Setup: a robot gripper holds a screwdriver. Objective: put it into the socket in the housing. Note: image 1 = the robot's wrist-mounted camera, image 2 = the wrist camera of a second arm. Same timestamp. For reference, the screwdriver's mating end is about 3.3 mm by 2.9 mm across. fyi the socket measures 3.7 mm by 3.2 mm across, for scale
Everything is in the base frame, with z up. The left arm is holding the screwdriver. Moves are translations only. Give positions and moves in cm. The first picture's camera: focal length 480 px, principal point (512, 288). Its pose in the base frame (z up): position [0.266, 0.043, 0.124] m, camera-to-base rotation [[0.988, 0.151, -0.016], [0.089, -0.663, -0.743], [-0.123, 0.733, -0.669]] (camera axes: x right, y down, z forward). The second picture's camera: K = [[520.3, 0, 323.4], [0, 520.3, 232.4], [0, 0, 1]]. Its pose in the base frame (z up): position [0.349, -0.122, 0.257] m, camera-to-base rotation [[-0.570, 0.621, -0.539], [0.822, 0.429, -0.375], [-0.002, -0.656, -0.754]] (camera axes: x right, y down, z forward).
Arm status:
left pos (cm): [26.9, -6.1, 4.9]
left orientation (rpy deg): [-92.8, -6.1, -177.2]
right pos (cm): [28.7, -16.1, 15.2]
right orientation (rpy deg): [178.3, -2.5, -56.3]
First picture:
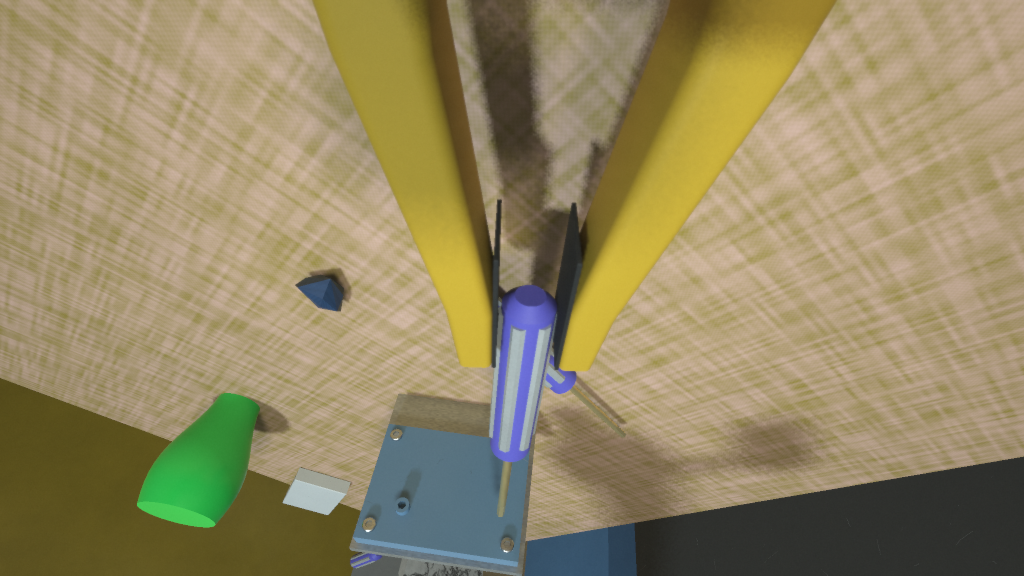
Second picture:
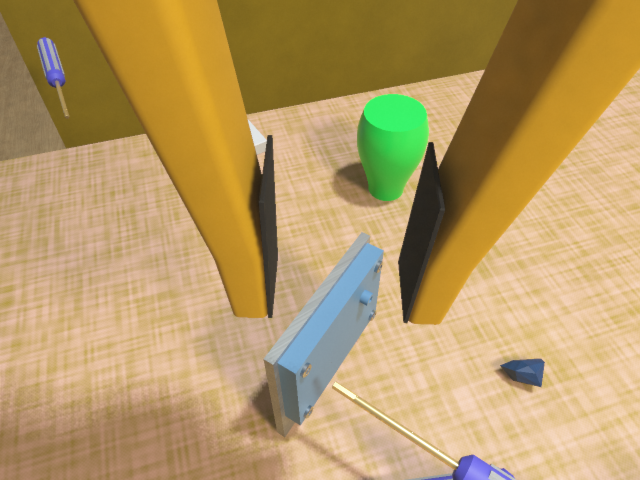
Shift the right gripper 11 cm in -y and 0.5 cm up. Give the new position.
[28.7, -27.1, 15.7]
